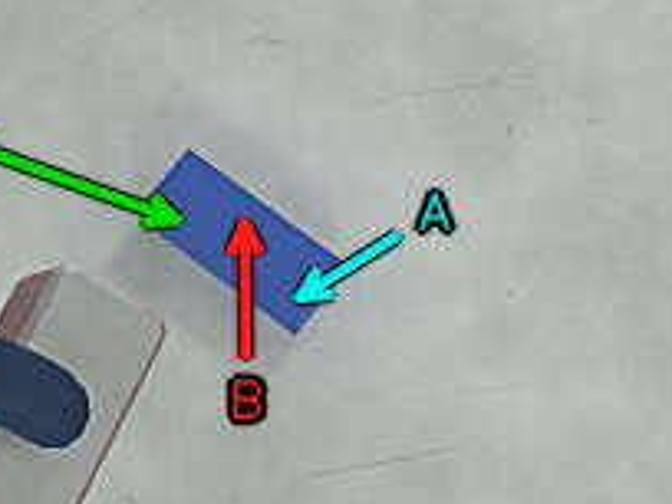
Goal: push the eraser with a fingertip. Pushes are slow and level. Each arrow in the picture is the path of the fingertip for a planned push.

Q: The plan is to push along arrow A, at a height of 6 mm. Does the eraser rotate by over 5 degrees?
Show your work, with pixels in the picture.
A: The push goes from [396, 236] to [300, 297].
In the picture, it goes mostly left.
The center of mass is at [241, 241].
The push's line passes below the center of mass.
Pushing left, below the center of mass, turns it clockwise.
Answer: Yes.
